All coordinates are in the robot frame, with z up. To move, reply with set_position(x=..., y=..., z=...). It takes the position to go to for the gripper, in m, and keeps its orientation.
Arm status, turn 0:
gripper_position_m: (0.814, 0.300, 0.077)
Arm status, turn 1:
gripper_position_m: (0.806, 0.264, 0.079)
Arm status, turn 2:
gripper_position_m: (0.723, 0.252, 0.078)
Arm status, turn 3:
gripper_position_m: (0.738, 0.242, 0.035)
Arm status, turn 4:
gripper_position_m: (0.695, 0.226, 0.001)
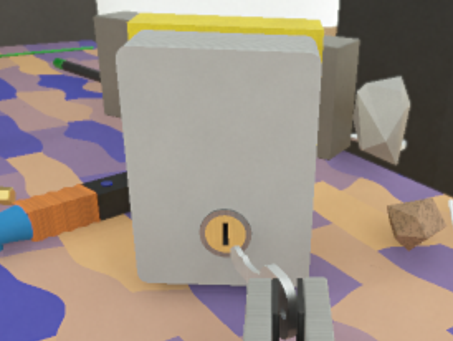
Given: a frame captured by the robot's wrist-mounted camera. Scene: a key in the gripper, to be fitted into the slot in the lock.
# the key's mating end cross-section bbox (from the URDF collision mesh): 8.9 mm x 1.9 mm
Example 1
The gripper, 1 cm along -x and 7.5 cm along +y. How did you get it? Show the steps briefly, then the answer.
Now at (0.695, 0.226, 0.001)
Move by (-0.010, 0.075, 0.000)
x: 0.695 - 0.010 = 0.685
y: 0.226 + 0.075 = 0.301
z: 0.001 + 0.000 = 0.001
Final answer: set_position(x=0.685, y=0.301, z=0.001)
